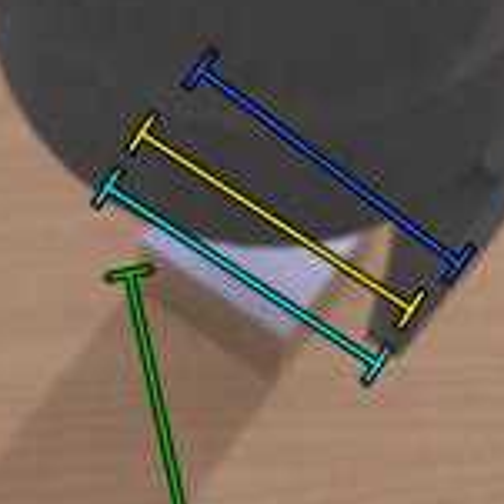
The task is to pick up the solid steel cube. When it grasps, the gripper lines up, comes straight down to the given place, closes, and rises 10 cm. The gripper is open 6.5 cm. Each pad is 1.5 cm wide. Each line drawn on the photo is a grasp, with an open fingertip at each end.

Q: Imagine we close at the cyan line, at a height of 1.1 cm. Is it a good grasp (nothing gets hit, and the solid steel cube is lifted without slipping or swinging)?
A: Yes
